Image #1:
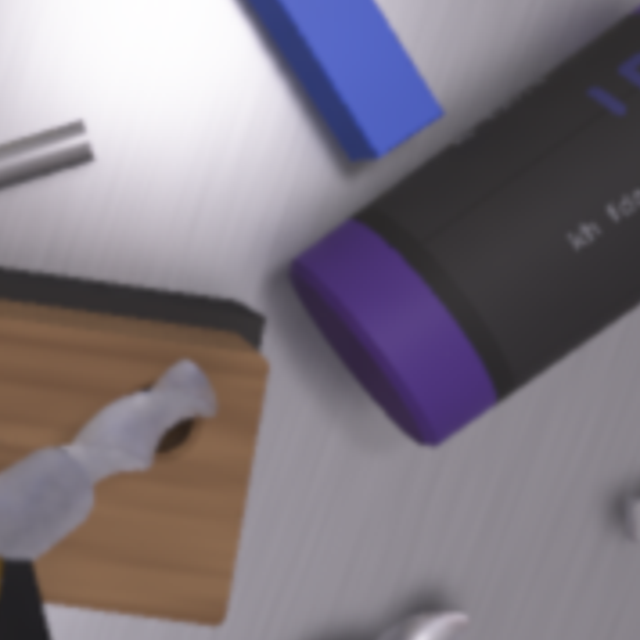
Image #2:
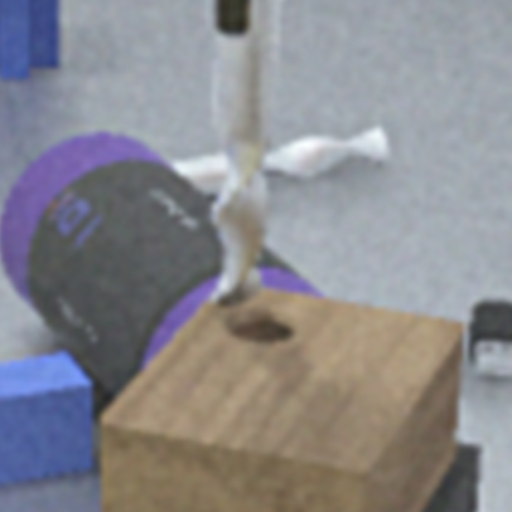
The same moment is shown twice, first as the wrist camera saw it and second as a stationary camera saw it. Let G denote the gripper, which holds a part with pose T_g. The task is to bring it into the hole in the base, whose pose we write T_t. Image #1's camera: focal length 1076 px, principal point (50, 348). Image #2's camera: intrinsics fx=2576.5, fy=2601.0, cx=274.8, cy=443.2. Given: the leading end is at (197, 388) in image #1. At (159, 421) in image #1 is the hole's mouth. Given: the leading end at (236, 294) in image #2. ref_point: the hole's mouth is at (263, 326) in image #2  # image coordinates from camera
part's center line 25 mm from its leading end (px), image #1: (145, 425)
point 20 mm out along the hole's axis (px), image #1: (170, 445)
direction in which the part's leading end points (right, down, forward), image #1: [0.48, -0.23, 0.85]
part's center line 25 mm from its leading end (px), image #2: (239, 222)
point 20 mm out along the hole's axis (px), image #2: (265, 240)
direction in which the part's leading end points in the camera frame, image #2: [-0.04, 0.55, 0.83]
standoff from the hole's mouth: 3.7 mm
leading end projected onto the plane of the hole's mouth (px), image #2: (236, 310)
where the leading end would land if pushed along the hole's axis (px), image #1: (195, 384)
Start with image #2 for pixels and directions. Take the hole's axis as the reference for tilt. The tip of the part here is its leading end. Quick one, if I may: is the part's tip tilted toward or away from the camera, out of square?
Away
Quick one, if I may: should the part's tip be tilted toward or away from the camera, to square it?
Toward
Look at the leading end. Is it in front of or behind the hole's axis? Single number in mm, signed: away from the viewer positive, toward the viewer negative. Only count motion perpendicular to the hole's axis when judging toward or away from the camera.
8.0
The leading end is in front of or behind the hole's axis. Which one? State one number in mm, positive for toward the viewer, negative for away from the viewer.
-8.0
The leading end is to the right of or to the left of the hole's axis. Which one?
left
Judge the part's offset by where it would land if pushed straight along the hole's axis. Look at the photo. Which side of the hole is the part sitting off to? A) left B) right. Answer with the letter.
A
